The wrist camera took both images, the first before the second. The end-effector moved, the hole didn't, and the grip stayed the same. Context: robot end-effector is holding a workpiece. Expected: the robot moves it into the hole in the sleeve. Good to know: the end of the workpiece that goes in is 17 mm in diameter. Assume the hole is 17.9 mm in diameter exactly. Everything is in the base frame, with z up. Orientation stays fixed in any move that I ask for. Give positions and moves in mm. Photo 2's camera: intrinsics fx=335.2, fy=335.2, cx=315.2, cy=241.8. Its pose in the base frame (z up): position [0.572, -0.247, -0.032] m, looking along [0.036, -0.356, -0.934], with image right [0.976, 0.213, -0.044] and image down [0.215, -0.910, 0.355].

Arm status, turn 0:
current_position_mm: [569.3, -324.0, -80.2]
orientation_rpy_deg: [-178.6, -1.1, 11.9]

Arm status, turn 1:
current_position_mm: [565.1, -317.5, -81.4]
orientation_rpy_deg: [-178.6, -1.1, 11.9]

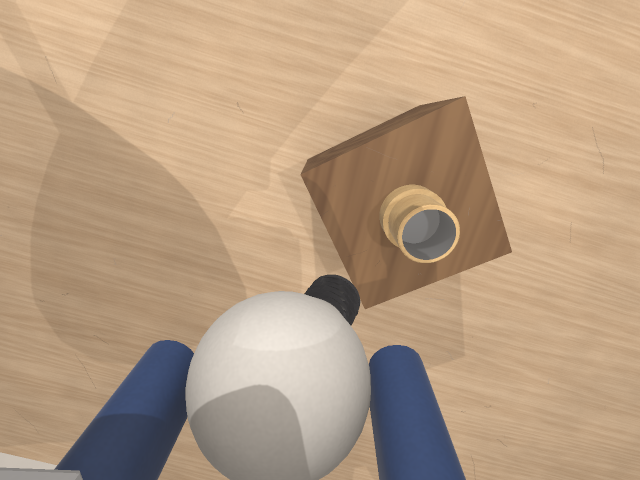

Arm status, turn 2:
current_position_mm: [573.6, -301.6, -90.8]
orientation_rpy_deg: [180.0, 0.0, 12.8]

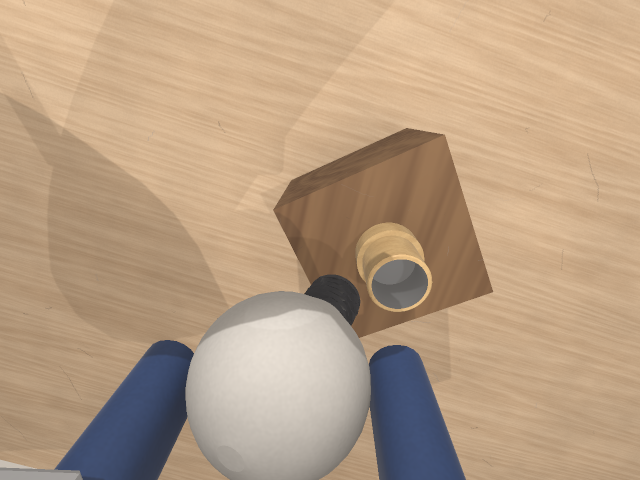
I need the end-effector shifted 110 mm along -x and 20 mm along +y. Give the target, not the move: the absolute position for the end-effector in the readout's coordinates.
[463.6, -281.6, -90.8]
